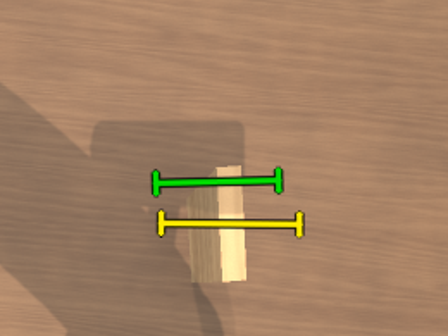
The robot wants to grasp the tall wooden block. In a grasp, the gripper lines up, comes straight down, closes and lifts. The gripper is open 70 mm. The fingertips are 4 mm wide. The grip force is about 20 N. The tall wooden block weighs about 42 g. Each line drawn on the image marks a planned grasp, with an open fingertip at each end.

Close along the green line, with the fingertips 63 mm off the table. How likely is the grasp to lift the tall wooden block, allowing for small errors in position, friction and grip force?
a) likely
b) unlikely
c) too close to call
a
